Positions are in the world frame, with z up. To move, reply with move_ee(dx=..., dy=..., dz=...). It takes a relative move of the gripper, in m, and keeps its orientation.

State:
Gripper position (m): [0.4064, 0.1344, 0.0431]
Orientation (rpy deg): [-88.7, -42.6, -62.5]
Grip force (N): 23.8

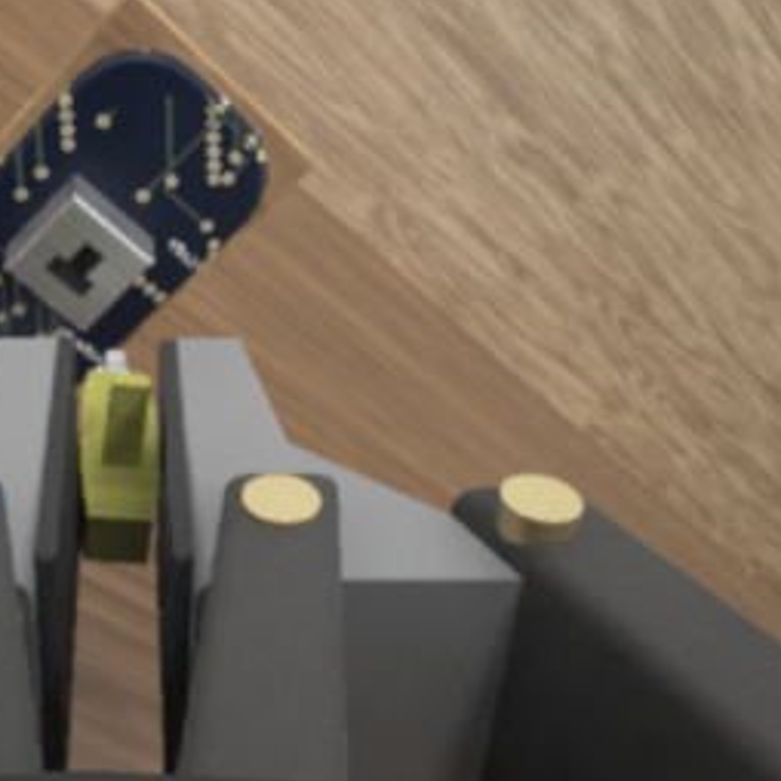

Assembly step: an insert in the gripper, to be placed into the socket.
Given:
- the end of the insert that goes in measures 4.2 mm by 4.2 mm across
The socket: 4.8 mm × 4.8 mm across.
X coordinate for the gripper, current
0.4064
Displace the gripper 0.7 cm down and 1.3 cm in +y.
move_ee(dx=0.0000, dy=0.0130, dz=-0.0070)
